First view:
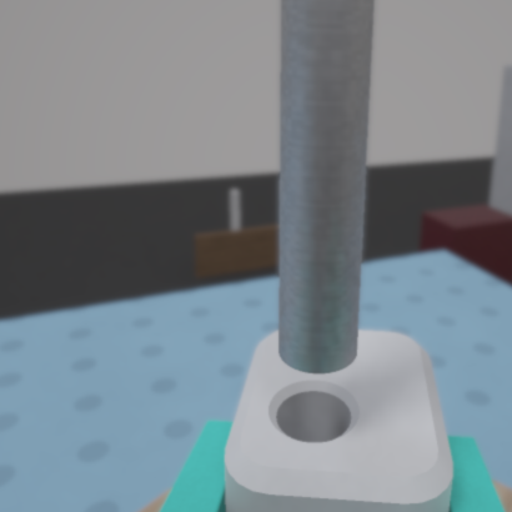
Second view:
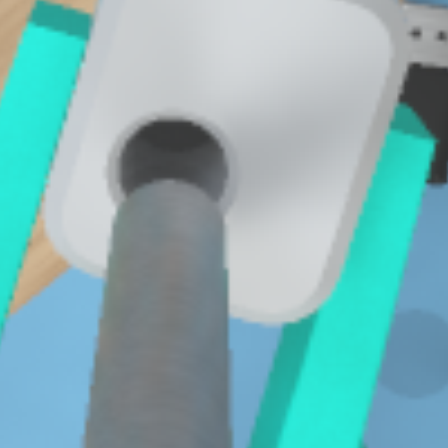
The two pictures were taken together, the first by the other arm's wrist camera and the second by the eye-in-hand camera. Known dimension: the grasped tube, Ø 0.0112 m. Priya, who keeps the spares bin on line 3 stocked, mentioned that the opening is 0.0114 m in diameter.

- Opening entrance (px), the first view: (314, 409)
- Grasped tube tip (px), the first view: (317, 349)
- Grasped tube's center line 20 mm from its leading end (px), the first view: (321, 216)
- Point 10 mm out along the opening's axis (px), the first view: (315, 351)
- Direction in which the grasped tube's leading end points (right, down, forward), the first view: [-0.03, 0.96, 0.27]
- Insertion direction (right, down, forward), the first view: [-0.03, 0.96, 0.28]
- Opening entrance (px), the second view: (172, 174)
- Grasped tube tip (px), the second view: (168, 235)
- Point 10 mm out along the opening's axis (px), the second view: (170, 208)
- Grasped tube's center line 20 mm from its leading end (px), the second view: (164, 314)
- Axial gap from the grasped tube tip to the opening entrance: 12 mm
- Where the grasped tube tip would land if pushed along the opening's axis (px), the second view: (171, 194)
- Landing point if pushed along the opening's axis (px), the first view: (315, 418)
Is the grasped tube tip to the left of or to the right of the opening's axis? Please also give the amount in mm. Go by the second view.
0 mm
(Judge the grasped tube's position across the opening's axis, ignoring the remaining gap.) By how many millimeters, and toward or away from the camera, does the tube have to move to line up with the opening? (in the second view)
2 mm toward the camera.
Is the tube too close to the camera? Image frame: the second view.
No.
